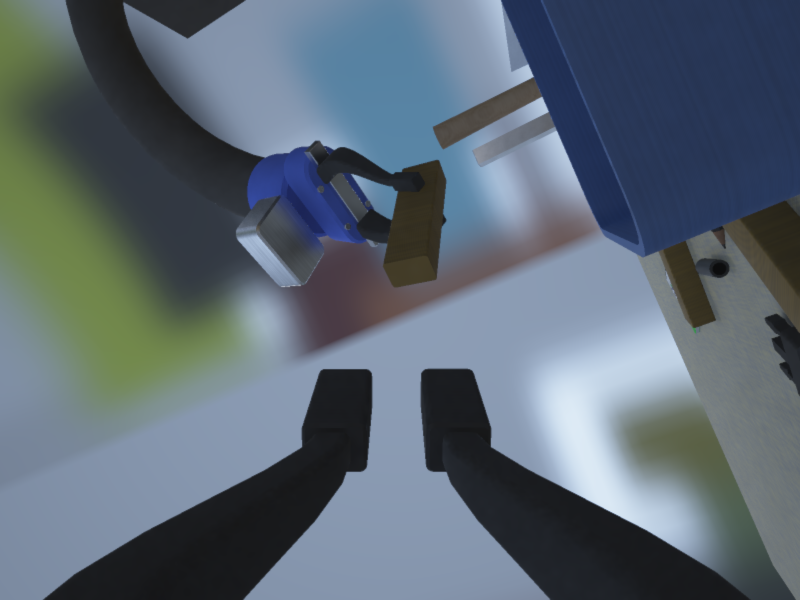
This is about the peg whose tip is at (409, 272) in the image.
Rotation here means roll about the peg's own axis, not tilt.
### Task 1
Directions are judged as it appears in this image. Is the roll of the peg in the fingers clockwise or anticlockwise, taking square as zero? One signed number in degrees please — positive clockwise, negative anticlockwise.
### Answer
+8.0
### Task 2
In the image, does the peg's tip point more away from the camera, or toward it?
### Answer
Toward
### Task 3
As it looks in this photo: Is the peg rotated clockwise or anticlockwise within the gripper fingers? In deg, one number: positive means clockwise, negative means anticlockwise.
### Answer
+8.0
